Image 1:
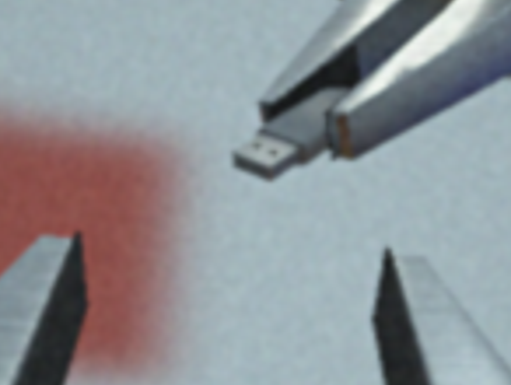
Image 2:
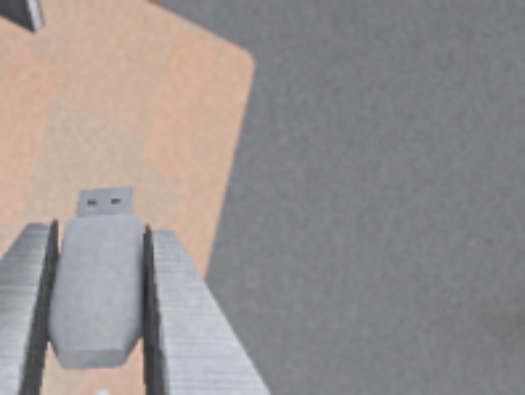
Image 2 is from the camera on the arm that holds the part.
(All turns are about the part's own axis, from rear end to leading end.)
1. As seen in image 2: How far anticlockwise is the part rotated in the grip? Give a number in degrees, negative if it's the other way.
10

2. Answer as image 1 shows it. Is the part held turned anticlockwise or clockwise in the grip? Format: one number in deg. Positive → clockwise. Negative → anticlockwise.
10

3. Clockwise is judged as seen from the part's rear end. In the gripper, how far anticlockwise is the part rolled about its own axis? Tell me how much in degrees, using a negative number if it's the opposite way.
10

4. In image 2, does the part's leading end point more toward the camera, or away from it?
Away

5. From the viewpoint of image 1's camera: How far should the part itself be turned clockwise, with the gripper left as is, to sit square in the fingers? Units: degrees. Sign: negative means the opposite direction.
-10
